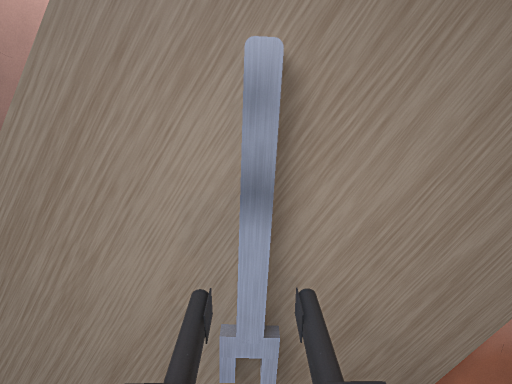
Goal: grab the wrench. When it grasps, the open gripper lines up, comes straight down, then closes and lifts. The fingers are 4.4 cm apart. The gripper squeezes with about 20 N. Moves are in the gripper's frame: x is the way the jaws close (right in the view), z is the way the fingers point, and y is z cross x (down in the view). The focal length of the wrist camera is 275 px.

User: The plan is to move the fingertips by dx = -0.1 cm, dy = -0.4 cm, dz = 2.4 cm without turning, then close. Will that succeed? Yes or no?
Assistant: Yes

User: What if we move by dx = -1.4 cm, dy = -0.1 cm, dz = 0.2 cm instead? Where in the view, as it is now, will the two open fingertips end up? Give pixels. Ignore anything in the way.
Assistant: (186, 297) and (268, 296)

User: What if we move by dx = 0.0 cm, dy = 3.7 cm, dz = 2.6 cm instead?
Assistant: (220, 320) and (287, 319)

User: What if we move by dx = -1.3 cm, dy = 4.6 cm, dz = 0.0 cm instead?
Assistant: (193, 366) and (269, 365)

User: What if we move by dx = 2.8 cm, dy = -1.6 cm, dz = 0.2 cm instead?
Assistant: (264, 271) and (349, 271)

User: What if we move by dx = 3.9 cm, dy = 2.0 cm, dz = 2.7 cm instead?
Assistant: (280, 297) and (348, 297)

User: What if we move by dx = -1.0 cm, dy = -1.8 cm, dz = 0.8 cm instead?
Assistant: (194, 262) and (276, 261)

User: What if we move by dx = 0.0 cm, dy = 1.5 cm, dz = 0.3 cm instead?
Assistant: (214, 319) and (293, 319)
